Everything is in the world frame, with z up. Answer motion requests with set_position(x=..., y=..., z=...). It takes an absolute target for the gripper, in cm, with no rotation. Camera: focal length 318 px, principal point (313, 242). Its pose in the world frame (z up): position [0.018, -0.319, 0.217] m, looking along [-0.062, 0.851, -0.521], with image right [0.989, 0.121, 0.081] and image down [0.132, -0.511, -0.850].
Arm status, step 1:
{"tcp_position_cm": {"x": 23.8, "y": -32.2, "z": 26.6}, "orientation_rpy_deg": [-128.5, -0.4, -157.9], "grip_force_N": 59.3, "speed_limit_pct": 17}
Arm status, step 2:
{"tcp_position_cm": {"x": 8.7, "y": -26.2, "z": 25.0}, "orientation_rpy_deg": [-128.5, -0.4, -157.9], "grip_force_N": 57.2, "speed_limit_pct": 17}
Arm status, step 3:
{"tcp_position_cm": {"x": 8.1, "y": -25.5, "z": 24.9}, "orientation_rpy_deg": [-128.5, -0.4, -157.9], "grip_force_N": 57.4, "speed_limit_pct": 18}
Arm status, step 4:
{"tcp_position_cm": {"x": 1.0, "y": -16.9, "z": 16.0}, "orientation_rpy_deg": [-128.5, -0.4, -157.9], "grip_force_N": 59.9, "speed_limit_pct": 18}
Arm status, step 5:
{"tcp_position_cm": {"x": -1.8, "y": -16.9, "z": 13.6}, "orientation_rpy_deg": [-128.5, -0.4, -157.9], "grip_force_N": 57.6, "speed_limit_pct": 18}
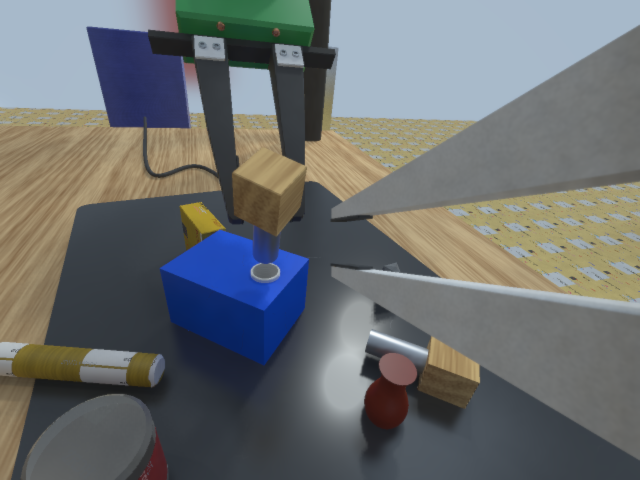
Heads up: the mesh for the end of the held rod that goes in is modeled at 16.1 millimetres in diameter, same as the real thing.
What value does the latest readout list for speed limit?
18%
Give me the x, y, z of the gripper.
{"x": -1.8, "y": -16.9, "z": 13.6}
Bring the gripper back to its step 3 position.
set_position(x=8.1, y=-25.5, z=24.9)
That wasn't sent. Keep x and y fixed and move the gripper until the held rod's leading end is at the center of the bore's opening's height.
set_position(x=-1.8, y=-16.9, z=12.1)
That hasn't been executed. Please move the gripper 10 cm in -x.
set_position(x=-11.8, y=-16.9, z=13.6)
